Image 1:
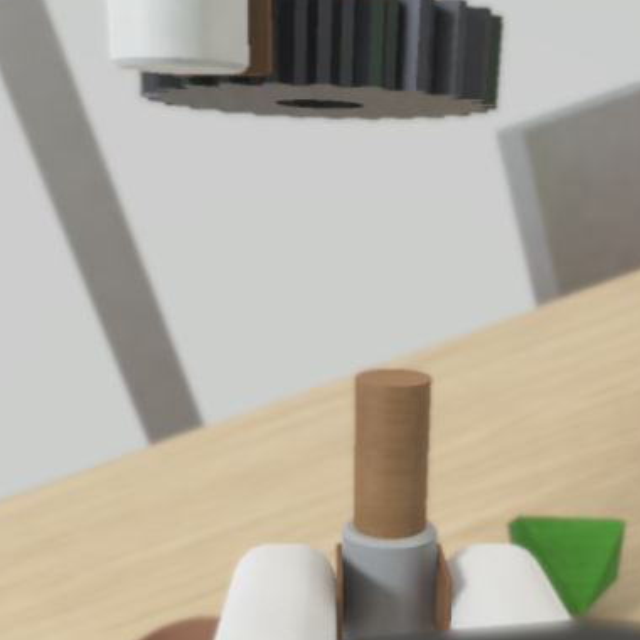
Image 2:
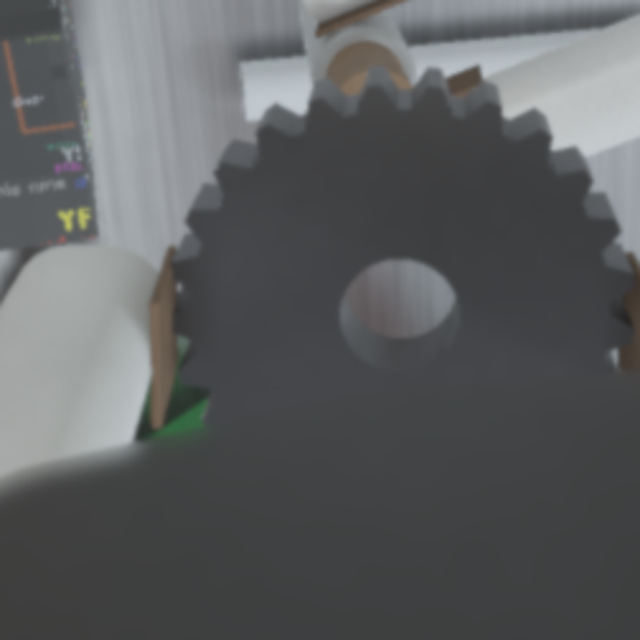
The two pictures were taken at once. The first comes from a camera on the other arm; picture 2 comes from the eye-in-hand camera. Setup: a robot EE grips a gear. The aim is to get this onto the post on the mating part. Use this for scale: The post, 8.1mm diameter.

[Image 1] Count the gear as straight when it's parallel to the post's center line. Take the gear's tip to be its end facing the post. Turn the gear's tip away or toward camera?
away
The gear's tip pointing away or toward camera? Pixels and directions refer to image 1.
toward
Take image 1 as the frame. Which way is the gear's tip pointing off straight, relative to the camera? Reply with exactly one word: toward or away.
toward
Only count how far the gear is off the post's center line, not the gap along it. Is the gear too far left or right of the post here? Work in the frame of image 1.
left
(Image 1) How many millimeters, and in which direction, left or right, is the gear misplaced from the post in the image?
8 mm, left
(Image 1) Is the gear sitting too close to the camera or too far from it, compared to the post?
Too far
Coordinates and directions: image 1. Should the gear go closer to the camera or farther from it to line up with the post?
Closer
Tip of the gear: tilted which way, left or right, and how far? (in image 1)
2° to the left
